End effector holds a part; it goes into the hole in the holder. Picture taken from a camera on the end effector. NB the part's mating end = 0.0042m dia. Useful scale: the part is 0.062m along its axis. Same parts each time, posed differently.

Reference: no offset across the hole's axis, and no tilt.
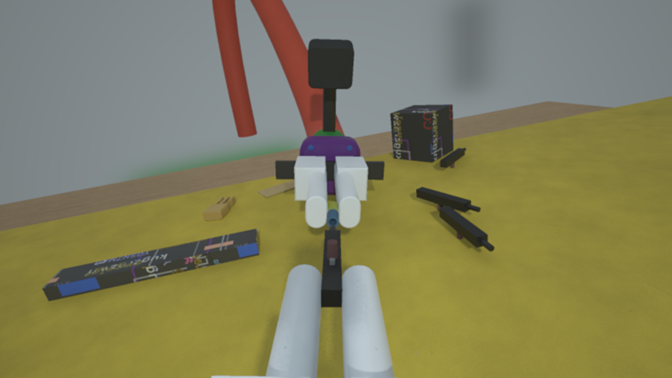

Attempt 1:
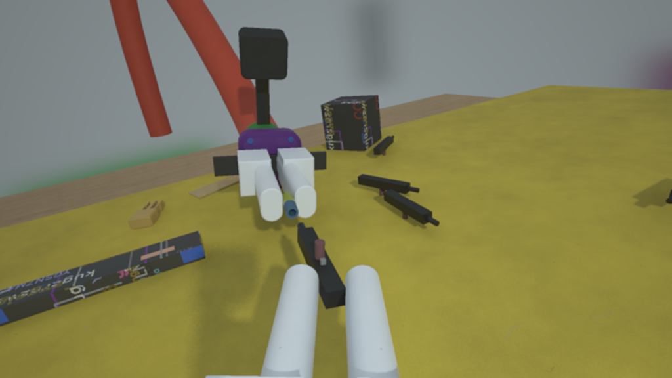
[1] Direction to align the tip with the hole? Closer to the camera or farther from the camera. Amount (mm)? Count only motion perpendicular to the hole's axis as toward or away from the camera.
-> closer, 4 mm

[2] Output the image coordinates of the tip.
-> [300, 225]

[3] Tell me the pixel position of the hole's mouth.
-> [292, 212]

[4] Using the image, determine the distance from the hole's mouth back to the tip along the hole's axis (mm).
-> 11 mm

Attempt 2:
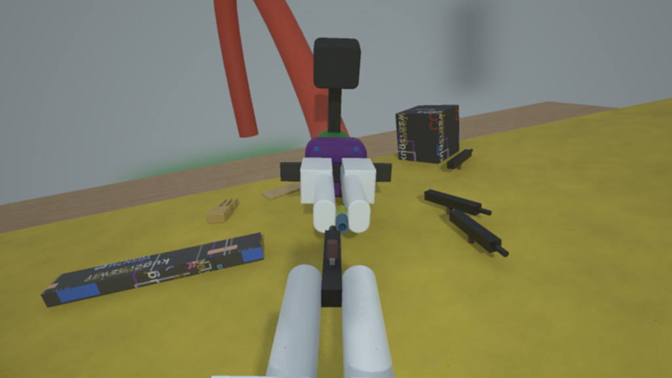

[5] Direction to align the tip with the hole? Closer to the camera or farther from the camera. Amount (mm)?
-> 0 mm

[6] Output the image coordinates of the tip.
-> [332, 228]

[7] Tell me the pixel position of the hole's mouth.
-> [342, 227]

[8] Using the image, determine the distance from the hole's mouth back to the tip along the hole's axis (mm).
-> 1 mm

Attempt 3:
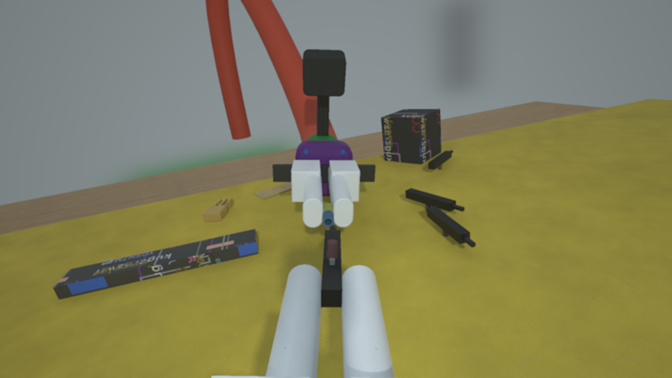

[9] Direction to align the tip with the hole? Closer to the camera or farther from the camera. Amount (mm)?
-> farther, 8 mm

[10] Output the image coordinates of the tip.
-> [332, 228]

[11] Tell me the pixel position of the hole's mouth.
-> [328, 221]

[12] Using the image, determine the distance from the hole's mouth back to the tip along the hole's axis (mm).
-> 26 mm
